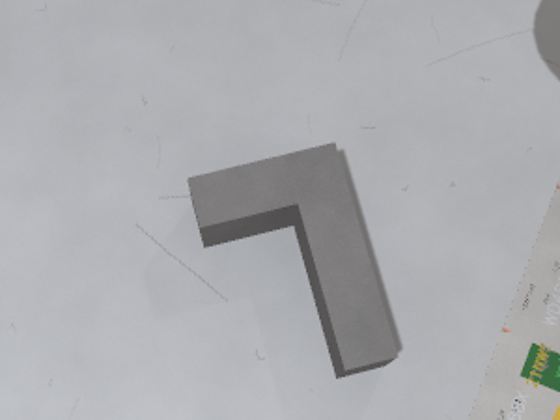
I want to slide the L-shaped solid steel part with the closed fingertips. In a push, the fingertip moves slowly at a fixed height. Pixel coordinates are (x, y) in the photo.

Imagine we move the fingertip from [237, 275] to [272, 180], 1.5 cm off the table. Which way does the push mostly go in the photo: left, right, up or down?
up

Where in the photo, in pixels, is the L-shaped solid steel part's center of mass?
[306, 244]

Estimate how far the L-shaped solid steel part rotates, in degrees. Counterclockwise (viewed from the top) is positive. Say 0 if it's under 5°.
-34
